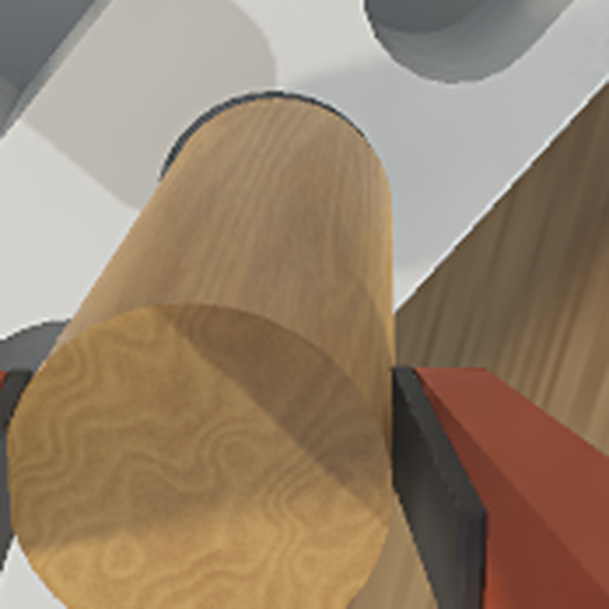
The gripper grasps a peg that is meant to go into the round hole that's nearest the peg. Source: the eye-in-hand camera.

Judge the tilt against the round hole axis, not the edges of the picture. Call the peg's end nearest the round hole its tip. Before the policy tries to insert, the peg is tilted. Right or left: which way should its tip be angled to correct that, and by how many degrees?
Left, 7 degrees
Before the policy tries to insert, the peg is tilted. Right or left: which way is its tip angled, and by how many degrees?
Right, 7 degrees
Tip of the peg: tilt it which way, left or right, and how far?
7° to the left
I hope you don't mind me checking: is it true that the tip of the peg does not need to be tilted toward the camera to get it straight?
No
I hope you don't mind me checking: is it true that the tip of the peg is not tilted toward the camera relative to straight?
Yes
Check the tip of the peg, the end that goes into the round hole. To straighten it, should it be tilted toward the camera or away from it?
Toward the camera
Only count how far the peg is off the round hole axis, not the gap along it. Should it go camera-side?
No.
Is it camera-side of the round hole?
Yes.
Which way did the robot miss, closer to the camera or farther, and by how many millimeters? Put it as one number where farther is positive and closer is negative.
-1.4 mm
